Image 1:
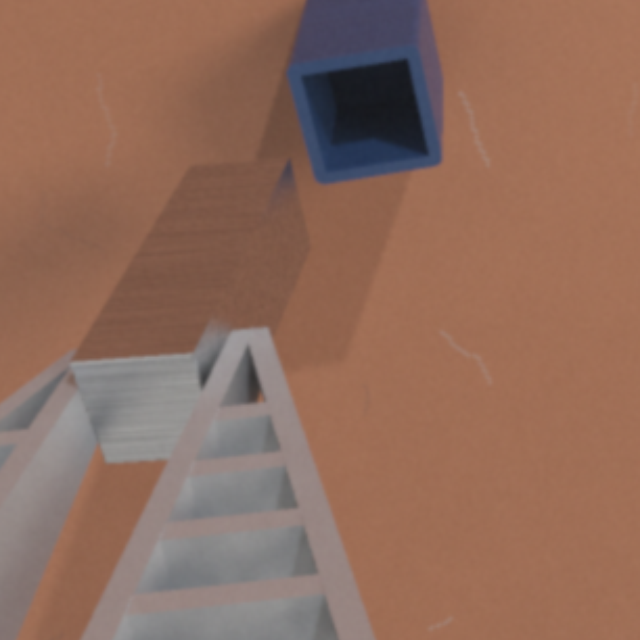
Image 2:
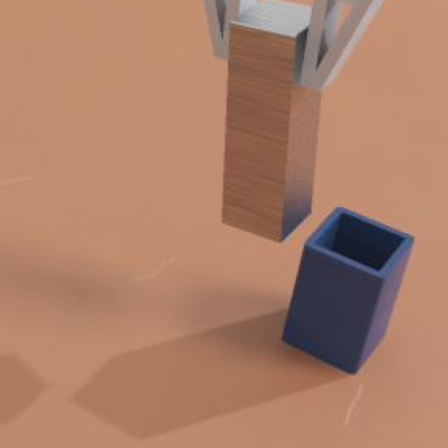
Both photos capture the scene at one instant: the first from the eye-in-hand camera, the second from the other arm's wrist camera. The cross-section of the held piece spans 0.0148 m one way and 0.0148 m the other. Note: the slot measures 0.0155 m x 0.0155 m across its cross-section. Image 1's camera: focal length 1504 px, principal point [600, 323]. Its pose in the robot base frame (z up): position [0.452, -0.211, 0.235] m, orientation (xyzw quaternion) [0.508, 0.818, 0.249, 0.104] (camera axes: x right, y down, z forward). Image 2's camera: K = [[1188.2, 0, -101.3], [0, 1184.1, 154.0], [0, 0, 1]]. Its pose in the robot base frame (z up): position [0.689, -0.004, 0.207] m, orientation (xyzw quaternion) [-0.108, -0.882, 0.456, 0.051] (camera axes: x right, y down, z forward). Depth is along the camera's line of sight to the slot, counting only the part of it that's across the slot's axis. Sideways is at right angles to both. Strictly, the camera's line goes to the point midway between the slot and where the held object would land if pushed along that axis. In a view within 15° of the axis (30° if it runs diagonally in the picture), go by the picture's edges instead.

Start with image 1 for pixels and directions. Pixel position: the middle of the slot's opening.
[366, 116]
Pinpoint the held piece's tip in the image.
[251, 205]
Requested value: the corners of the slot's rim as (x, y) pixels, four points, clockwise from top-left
[300, 75], [407, 58], [429, 156], [325, 172]
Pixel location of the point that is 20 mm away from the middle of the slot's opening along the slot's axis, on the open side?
[358, 175]
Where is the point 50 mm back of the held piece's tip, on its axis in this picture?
[152, 401]
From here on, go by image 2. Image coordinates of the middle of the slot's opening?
[359, 240]
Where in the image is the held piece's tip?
[266, 218]
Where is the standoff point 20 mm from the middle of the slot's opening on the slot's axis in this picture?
[379, 171]
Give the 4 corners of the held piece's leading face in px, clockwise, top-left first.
[221, 223], [252, 194], [311, 213], [280, 244]
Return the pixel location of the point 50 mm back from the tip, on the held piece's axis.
[278, 24]
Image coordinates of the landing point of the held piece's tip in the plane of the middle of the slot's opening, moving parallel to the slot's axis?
[264, 227]
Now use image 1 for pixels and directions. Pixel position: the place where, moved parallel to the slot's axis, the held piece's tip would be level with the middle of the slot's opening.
[254, 197]
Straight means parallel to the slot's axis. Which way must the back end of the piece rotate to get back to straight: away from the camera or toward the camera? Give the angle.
Toward the camera, 3°
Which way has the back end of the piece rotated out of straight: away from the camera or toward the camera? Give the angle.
Away from the camera, 3°
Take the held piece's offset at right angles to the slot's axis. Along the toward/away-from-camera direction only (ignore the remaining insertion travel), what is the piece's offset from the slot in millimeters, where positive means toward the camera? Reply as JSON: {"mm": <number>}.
{"mm": -16.6}
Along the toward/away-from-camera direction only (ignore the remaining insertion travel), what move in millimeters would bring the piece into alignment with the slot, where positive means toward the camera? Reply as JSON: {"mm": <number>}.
{"mm": 16.6}
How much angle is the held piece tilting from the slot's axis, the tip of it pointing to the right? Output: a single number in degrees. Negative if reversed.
6
